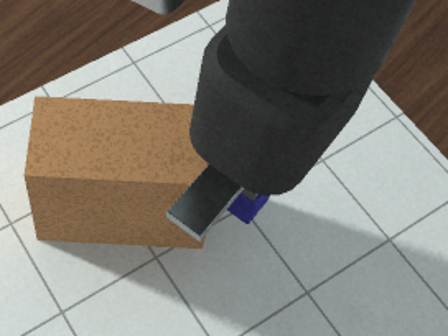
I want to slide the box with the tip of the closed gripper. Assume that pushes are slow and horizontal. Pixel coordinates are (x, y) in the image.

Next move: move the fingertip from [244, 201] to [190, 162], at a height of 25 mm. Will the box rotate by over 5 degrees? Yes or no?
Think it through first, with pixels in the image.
In the image, it goes mostly left.
The center of mass is at [123, 176]. Projected to the push's height, it's at [122, 188].
The push's line passes above the center of mass.
Pushing left, above the center of mass, turns it counterclockwise.
Answer: Yes
